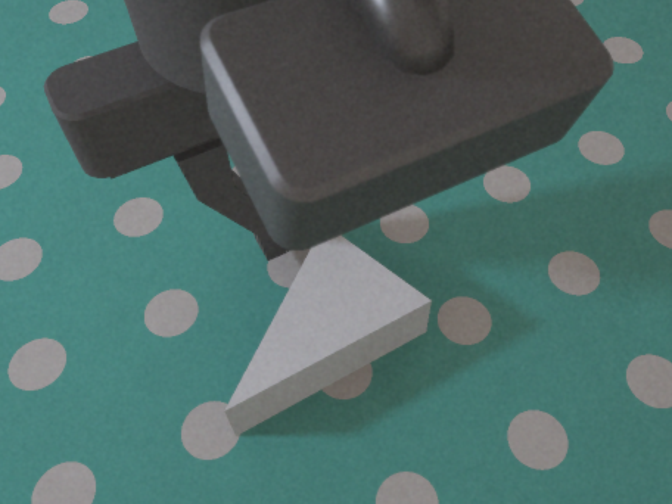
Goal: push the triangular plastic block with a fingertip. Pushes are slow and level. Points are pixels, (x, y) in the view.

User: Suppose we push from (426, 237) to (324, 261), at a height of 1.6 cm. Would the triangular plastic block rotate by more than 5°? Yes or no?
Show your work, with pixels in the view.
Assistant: In the view, it goes mostly left.
The center of mass is at (331, 322).
The push's line passes above the center of mass.
Pushing left, above the center of mass, turns it counterclockwise.
Answer: Yes
